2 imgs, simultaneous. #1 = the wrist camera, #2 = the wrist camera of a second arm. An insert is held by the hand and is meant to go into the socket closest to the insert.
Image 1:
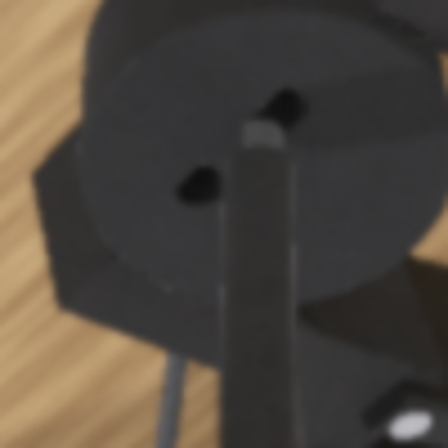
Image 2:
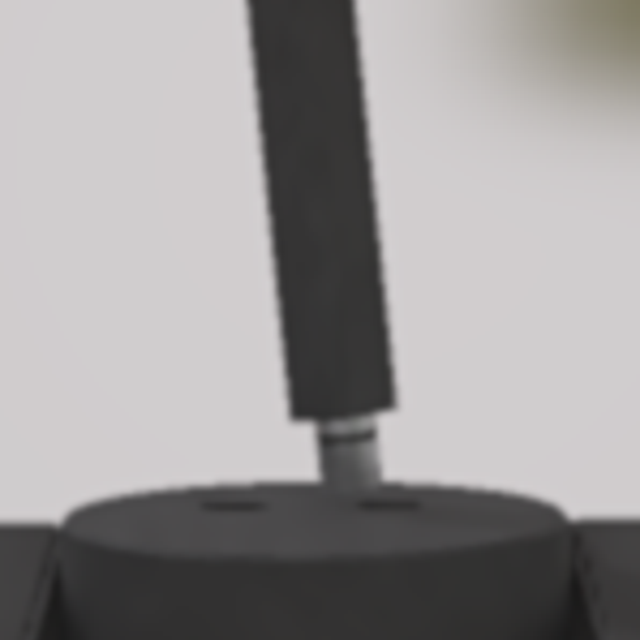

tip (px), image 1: (259, 137)
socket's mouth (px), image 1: (279, 110)
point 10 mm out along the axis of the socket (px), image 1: (288, 181)
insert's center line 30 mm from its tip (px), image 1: (258, 403)
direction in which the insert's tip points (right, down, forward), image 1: [0.00, -0.63, 0.77]
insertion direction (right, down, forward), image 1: [-0.07, -0.57, 0.82]
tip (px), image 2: (352, 489)
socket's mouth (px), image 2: (392, 504)
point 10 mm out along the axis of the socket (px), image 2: (391, 365)
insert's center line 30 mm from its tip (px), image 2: (308, 71)
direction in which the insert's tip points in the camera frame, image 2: [0.10, 0.99, -0.03]
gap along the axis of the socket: 1.1 mm
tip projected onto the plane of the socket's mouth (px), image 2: (352, 504)
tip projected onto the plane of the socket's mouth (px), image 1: (258, 130)
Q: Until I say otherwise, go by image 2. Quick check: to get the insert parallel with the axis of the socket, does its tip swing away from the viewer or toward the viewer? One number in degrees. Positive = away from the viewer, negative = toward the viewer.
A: 0.0
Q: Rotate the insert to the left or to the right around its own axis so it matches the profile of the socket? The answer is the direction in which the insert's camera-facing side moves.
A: left
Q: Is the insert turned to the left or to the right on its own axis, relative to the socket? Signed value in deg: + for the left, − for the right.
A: -43.5
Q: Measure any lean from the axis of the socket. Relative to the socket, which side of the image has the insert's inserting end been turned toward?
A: Right
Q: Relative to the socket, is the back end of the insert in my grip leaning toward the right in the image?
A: No
